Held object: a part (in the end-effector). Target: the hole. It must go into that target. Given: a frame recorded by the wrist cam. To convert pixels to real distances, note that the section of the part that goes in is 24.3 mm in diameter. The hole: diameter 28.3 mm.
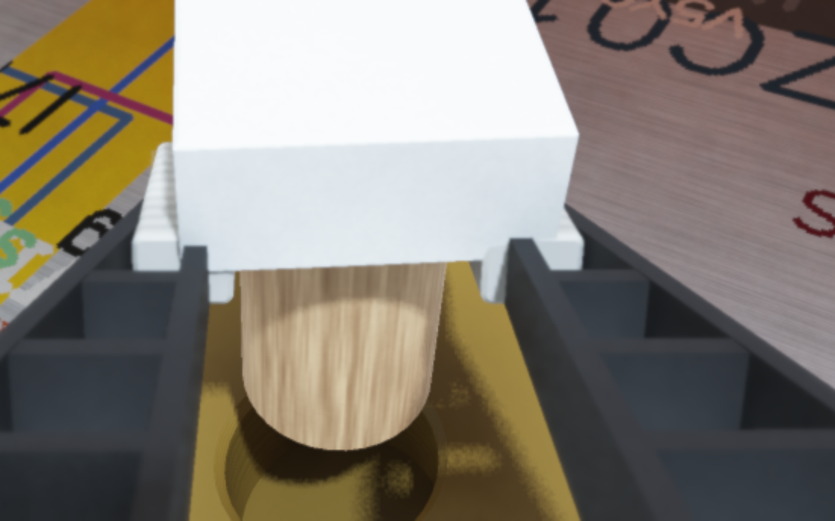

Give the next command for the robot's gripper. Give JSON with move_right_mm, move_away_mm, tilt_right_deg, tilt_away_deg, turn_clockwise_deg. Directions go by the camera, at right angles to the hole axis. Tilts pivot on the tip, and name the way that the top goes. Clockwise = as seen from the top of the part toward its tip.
{"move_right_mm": -2.7, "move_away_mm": -4.9, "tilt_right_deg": -8, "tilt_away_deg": 1, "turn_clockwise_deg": 0}
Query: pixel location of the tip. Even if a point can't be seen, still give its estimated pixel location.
[336, 368]
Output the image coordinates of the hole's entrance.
[329, 453]
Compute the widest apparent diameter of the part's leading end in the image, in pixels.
188 px
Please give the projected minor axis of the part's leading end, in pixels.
152 px
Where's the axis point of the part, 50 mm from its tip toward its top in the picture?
[353, 59]
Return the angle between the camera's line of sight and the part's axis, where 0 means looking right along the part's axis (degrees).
38°
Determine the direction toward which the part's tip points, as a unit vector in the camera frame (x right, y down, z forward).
[-0.01, 0.79, 0.61]
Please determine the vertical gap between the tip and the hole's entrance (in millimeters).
10.7 mm
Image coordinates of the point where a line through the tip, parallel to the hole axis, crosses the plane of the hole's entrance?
[344, 419]
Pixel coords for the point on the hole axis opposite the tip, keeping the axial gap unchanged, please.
[321, 402]
